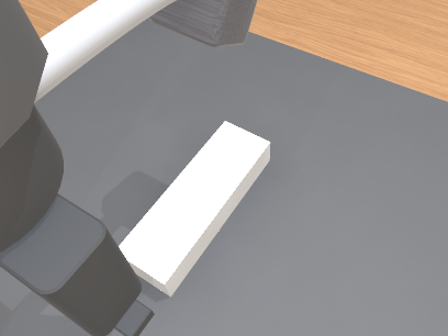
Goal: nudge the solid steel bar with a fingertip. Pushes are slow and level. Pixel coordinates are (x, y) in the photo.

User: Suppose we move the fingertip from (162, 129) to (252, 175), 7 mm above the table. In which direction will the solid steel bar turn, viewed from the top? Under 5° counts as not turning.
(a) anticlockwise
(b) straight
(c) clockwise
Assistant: c
